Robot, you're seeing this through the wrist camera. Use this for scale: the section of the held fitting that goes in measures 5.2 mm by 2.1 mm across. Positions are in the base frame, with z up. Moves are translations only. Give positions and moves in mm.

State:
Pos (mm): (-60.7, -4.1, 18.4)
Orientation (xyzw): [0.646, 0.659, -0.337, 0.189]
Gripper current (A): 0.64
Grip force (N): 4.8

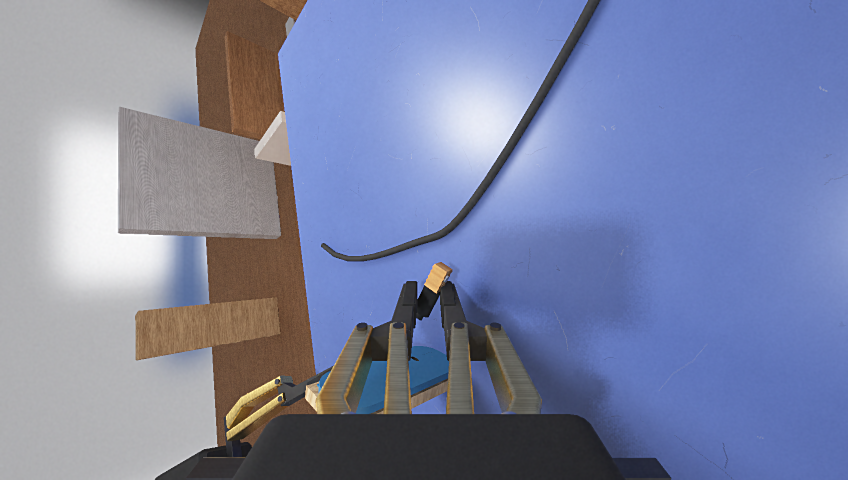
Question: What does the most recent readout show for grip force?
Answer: 4.8 N
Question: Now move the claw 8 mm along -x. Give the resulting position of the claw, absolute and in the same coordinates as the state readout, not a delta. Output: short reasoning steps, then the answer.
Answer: Now at (-60.7, -4.1, 18.4)
Move by (-8.0, 0.0, 0.0)
x: -60.7 - 8.0 = -68.7
y: -4.1 + 0.0 = -4.1
z: 18.4 + 0.0 = 18.4
Final answer: (-68.7, -4.1, 18.4)
